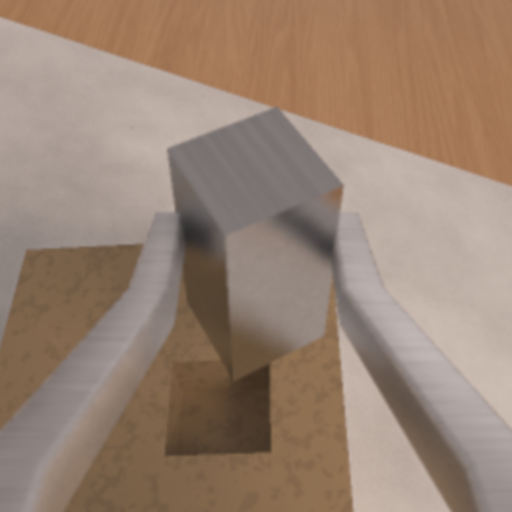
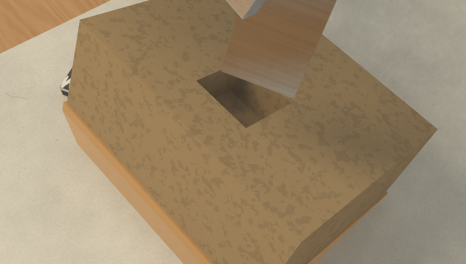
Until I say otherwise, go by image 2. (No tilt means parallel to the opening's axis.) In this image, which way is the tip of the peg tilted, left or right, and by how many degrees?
Right, 4 degrees
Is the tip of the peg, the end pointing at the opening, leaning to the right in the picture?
Yes
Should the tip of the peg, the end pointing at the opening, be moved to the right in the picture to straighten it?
No
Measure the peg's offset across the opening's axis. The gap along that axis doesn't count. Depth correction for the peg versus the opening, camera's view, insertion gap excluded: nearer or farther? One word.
farther
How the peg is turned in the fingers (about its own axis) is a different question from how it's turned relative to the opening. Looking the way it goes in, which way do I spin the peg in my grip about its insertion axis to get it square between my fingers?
Clockwise
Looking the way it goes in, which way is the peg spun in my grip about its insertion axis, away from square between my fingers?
Counterclockwise
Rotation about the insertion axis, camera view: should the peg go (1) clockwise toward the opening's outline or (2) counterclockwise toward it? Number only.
1
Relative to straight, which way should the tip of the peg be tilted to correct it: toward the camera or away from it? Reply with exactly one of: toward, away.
toward
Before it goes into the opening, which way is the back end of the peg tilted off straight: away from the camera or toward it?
The back end is tilted 3° toward the camera.
